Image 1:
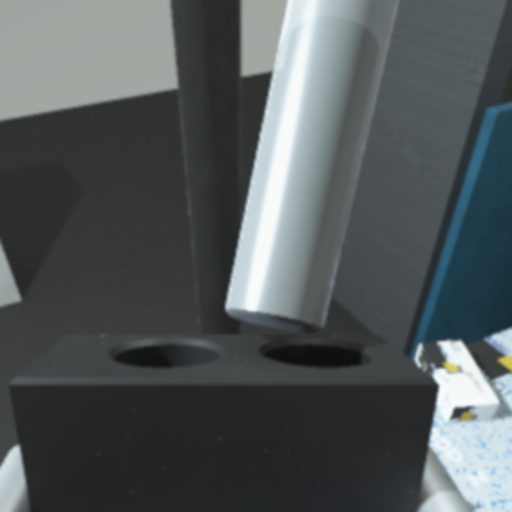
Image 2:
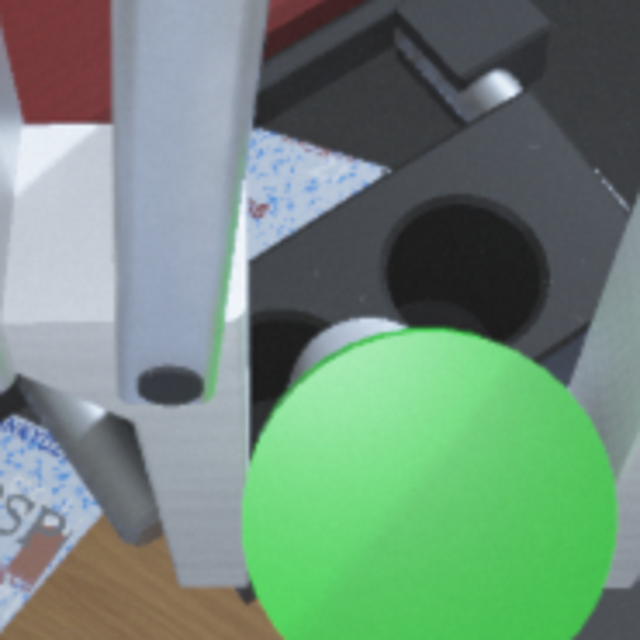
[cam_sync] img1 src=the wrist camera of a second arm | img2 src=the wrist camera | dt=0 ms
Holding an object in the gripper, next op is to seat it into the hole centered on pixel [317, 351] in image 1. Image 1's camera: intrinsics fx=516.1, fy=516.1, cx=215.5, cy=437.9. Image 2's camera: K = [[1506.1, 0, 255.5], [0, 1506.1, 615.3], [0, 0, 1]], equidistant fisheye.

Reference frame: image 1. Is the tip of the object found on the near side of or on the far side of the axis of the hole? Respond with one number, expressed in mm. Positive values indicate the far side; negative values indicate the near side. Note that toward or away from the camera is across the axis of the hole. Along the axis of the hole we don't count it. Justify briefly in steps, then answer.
Image 1: tip at (273, 323), hole at (317, 351)
Image 2: tip at (368, 398), hole at (281, 393)
Let g be the gap along the axis, d the offset away from image 1's camera, and s the offset to the right in image 1
s ≈ -11.6 mm
In image 1 it looks 6.5 mm out along the axis: 0.97 g + 0.25 d + 0.01 s = 6.5
In image 2 it looks -0.6 mm out along the axis: 0.26 g - 0.87 d - 0.43 s = -0.6
Solving: g = 4.8 mm, d = 7.9 mm
Answer: 7.9
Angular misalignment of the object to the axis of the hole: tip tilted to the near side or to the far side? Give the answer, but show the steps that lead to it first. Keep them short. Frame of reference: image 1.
If it were straight, the object would be seen about 79° from end-on
It's seen about 95° from end-on
Its tail end leans 95 - 79 = 16° to the far side, so its tip points to the near side
Answer: Near side
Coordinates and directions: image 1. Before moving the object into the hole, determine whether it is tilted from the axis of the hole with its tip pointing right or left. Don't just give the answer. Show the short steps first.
Tip at (273, 323)
50 mm back along its center line: (317, 120)
If it were straight, that would be at (283, 96)
The difference has a component of 34.5 px right
At about 4.33 px/mm, that's 34.5 / 4.33 = 8.0 mm
Its tail end leans asin(8.0 / 50) = 9° that way, so its tip points left
Answer: Left
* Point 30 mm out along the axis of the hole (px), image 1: (328, 219)
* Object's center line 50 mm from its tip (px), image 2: (384, 430)
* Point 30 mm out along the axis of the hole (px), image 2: (281, 339)
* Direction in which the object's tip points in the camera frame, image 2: [0.03, -0.23, 0.97]
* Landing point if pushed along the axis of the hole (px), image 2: (366, 405)
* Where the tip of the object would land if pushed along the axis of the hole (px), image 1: (272, 342)
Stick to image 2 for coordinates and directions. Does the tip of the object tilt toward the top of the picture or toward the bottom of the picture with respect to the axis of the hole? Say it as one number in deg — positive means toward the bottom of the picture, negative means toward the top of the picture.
-19
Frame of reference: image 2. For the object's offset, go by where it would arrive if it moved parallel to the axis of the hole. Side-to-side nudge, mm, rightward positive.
-13.8 mm
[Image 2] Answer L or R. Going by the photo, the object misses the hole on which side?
R
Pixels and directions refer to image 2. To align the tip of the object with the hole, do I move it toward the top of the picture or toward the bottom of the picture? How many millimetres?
Up, 2.1 mm
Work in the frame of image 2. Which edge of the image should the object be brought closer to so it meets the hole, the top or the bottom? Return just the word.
top
